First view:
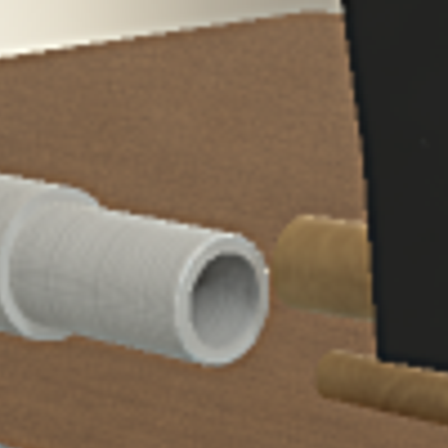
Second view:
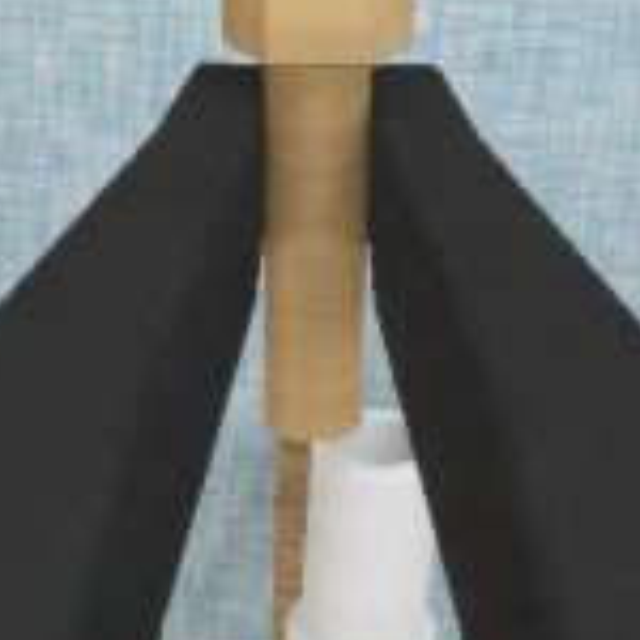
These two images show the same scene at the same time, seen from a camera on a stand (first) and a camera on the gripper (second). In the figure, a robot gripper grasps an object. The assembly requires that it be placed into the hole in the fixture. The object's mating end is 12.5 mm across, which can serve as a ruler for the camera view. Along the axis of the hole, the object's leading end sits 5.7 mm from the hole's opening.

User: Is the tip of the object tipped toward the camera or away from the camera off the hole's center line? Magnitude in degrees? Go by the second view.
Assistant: away, 1.6°
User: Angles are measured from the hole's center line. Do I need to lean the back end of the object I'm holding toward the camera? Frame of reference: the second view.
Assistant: No.
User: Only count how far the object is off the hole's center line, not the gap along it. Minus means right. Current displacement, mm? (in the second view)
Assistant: 8.7 mm
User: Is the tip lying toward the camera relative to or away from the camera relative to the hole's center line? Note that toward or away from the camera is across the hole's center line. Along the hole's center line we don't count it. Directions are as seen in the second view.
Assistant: toward
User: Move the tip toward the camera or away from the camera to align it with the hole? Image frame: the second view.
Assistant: away
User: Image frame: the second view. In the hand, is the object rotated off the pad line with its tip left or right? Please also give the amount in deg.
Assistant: 0.0°
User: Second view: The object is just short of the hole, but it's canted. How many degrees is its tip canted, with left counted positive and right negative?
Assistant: -2.5°
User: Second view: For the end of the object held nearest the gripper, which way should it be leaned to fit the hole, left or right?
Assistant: right
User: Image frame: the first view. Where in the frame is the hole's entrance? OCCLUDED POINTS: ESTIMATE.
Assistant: (224, 300)
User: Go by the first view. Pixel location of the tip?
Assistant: (303, 262)
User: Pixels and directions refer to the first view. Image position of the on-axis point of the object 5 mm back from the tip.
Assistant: (332, 267)
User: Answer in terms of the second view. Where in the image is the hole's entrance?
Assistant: (378, 439)
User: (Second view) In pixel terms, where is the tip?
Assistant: (313, 416)
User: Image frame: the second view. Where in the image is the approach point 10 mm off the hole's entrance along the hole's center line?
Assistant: (384, 375)
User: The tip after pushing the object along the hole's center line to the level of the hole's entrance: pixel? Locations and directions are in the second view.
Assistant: (311, 453)
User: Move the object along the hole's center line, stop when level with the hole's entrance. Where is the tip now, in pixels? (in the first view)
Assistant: (272, 256)
